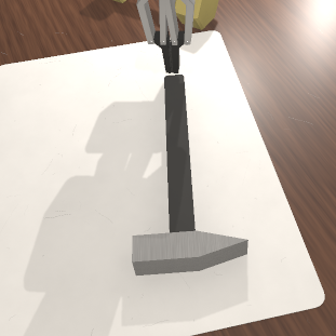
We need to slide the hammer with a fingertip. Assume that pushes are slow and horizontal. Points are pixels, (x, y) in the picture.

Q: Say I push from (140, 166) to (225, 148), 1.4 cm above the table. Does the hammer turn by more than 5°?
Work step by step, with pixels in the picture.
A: In the picture, it goes mostly right.
The center of mass is at (179, 237).
The push's line passes above the center of mass.
Pushing right, above the center of mass, turns it clockwise.
Answer: Yes.
